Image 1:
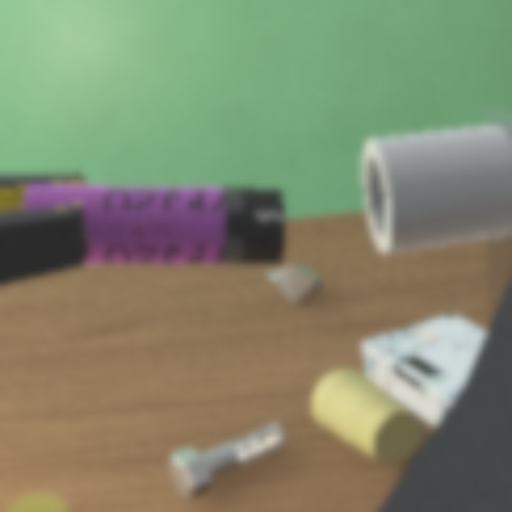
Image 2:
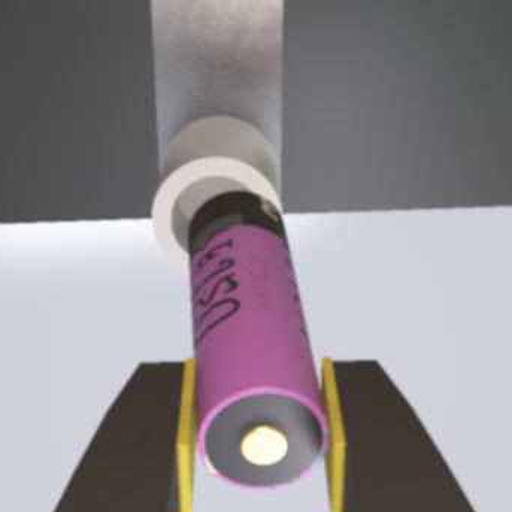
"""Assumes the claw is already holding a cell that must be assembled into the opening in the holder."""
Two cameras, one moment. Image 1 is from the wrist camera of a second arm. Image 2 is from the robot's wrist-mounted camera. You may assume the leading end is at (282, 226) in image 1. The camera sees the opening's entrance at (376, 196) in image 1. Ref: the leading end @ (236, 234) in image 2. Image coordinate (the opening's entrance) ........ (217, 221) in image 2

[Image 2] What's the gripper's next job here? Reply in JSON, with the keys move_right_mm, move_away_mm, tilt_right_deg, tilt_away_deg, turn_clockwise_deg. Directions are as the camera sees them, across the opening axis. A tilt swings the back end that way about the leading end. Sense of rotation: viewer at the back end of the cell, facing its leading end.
{"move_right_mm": -4.5, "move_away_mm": 6.9, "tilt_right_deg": -4, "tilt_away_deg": -7, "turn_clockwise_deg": 0}
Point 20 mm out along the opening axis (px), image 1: (304, 205)
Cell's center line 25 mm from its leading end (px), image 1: (191, 225)
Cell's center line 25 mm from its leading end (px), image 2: (244, 294)
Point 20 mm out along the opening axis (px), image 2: (215, 252)
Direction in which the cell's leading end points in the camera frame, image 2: [-0.07, -0.58, 0.81]
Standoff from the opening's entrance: 26.1 mm
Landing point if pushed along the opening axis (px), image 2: (237, 194)
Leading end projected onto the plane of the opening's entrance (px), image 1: (373, 214)
